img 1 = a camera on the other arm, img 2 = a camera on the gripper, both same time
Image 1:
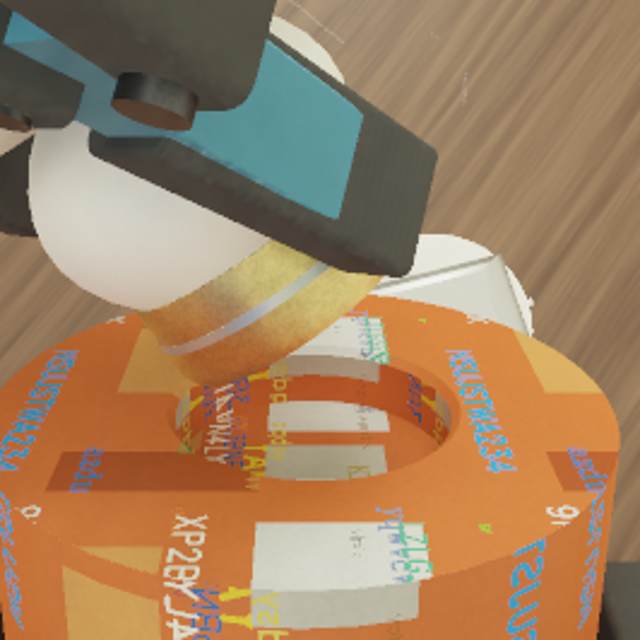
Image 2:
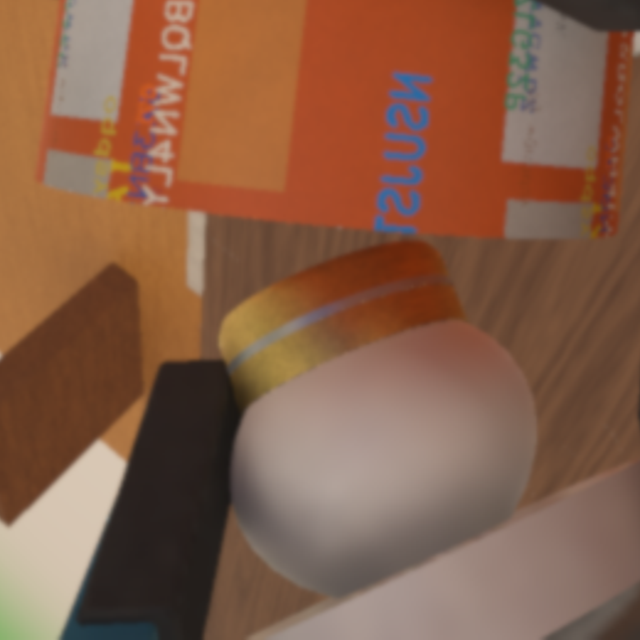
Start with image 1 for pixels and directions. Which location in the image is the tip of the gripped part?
[296, 308]
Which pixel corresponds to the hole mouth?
[313, 403]
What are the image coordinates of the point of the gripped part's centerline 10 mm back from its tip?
[247, 238]
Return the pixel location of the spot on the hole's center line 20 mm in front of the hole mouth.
[314, 241]
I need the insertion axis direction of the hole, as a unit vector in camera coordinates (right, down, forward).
[0.00, 0.94, 0.33]
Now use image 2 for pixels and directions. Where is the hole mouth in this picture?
[318, 199]
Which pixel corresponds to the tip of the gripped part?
[329, 289]
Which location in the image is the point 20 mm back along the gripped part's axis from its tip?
[384, 441]
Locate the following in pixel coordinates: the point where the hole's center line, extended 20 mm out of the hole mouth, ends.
[301, 355]
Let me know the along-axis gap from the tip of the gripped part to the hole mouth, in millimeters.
11.3
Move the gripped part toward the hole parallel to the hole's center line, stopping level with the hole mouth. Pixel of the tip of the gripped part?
[339, 201]
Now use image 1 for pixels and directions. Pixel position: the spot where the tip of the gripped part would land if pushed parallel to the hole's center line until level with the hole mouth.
[296, 396]
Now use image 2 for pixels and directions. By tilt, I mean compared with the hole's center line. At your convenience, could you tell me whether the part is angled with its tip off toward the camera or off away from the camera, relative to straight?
Away
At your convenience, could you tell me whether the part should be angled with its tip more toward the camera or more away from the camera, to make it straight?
Toward
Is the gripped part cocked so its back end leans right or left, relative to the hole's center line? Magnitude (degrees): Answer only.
25 deg right
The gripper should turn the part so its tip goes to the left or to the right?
So the tip goes to the right.
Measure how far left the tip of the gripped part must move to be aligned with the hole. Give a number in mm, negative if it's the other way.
2.7
